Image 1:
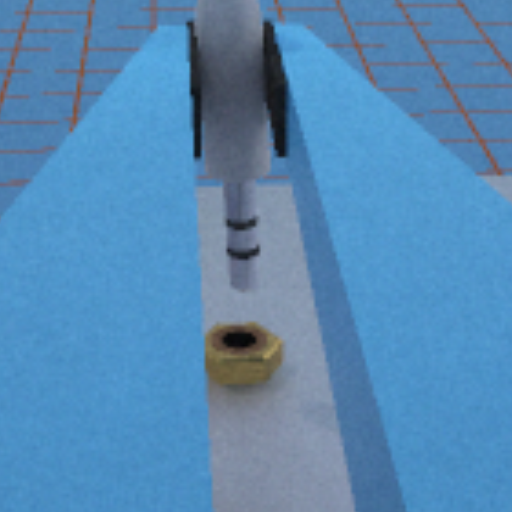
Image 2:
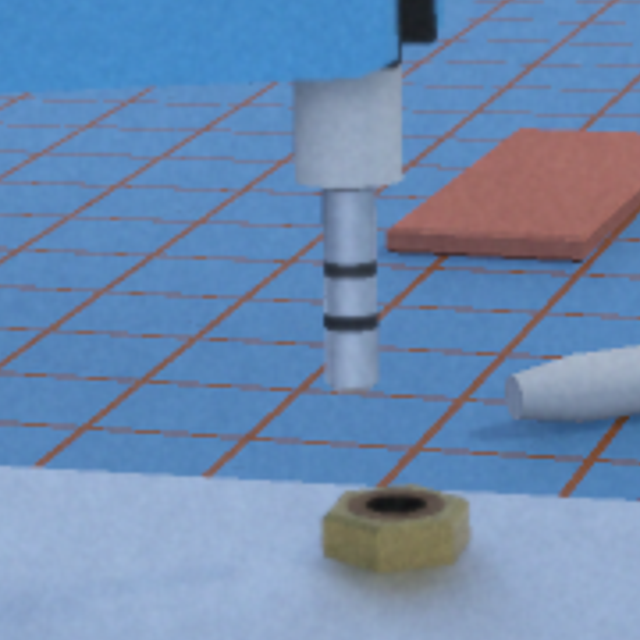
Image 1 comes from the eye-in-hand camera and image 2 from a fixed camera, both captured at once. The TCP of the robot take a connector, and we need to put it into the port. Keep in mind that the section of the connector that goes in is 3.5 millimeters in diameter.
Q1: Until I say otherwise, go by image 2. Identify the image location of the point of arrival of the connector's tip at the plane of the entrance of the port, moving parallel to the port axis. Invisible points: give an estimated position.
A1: (356, 505)
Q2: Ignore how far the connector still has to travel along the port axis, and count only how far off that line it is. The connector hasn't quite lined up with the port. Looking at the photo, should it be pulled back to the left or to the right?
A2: It should be pulled back to the right.
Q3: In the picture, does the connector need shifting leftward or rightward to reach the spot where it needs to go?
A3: It needs shifting rightward.
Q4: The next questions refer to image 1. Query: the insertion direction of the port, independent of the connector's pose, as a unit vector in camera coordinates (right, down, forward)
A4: [-0.01, 0.96, 0.29]
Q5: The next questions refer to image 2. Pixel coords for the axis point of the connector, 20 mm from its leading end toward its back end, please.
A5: (346, 87)
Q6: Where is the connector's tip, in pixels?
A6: (352, 389)
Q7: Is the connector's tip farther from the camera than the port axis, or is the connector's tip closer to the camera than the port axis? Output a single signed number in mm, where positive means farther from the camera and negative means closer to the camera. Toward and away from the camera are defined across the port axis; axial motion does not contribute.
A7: 0
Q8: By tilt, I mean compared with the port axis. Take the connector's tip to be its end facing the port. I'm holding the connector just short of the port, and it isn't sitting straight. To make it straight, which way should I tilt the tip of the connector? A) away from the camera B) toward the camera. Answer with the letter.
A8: A
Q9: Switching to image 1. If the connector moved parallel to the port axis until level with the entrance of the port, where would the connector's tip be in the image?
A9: (245, 351)
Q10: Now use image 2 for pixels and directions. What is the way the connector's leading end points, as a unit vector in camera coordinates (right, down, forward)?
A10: [0.03, 0.98, 0.18]
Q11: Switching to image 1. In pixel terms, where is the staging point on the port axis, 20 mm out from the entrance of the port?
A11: (239, 177)
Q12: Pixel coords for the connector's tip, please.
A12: (246, 286)
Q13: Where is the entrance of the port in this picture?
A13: (239, 340)
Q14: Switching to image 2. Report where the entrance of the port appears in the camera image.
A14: (395, 504)
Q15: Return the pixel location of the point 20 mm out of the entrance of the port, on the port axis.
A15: (387, 211)
